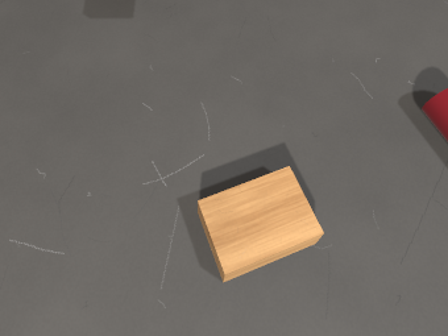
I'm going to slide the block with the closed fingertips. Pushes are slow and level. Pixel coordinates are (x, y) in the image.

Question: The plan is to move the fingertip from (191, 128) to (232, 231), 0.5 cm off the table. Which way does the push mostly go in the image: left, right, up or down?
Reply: down

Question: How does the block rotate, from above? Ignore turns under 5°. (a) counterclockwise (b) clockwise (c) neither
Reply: a
